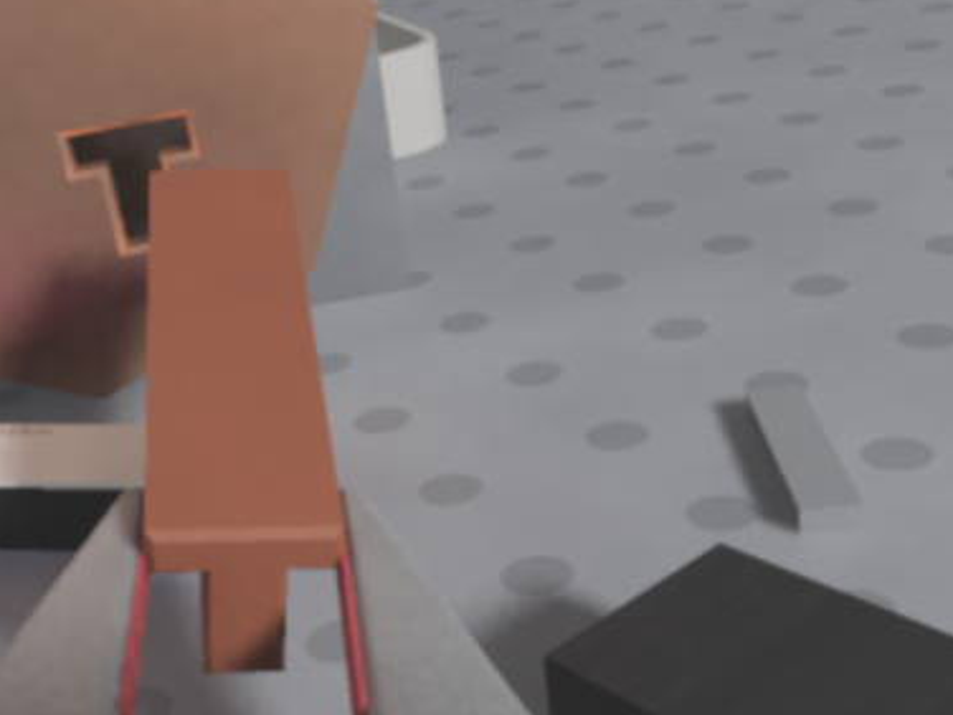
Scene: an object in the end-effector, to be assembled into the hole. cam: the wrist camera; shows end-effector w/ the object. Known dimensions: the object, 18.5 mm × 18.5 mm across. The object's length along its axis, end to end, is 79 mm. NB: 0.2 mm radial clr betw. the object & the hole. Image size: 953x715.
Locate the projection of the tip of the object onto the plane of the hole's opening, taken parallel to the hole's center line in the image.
[220, 172]
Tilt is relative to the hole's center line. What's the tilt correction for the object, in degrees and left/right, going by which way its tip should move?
3.2° right
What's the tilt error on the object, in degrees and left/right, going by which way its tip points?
3.2° left
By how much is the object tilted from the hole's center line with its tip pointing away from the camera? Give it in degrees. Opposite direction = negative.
-8.3
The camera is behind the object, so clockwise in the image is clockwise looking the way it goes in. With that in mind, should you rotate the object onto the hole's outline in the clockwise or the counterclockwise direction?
Rotate it in the counterclockwise direction.
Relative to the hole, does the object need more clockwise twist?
No.
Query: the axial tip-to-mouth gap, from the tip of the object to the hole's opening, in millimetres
28.2 mm
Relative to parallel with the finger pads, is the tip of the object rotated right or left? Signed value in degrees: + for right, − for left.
-2.5
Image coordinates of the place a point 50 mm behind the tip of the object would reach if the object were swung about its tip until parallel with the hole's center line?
[216, 376]
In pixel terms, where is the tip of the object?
[219, 230]
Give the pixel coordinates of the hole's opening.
[138, 187]
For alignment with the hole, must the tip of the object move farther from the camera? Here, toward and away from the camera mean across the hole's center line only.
Yes
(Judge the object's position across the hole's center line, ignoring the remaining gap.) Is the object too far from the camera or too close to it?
Too close to the camera, by 4.0 mm.
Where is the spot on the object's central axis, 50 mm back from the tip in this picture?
[233, 436]
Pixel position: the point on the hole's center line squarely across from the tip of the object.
[126, 246]
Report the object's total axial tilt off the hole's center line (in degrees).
8.9°
